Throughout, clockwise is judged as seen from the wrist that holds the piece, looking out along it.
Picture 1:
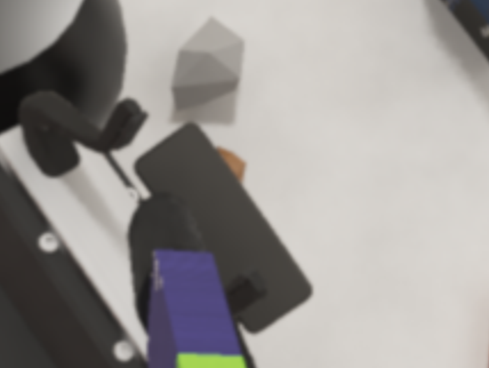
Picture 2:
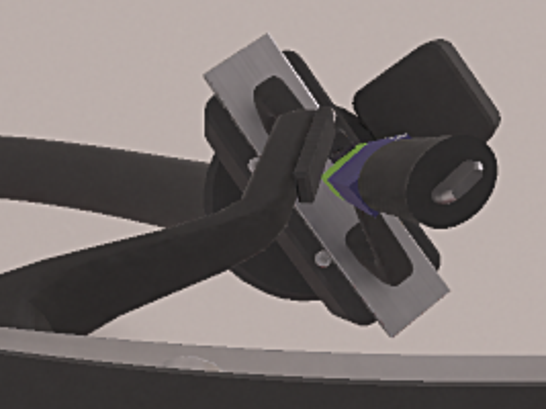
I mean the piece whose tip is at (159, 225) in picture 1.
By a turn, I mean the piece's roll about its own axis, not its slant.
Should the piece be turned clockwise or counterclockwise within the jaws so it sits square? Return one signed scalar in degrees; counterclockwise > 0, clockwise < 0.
6
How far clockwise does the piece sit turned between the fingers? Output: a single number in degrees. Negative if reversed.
6
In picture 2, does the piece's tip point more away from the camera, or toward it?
toward
